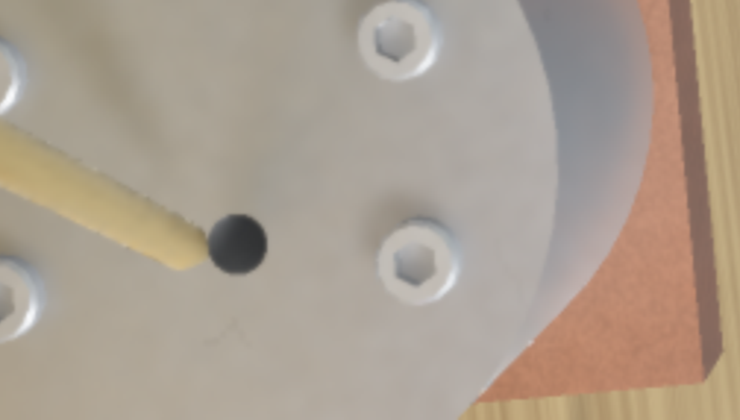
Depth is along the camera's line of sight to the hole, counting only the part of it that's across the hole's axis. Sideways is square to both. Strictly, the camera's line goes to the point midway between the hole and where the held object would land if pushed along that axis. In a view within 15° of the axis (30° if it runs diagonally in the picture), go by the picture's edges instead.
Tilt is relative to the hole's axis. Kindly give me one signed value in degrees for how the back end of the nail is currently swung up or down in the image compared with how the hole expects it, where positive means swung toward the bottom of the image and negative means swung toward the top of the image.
-17°
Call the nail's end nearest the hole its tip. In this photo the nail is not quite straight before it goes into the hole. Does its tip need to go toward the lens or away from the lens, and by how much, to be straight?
Toward the lens, 10°
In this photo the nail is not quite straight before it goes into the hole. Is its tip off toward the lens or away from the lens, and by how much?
Away from the lens, 10°
